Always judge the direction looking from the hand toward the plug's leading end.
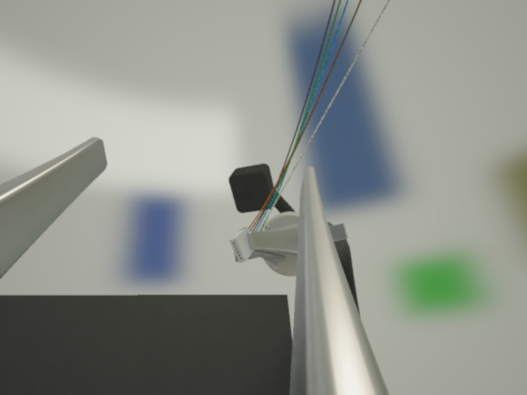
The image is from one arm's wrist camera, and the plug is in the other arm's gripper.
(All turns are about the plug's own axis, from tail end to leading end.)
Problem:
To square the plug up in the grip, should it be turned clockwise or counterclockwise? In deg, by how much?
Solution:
Counterclockwise, 6°
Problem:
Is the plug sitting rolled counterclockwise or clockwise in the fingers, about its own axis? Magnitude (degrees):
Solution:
Clockwise, 6°
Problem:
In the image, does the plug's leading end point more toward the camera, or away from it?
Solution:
Toward
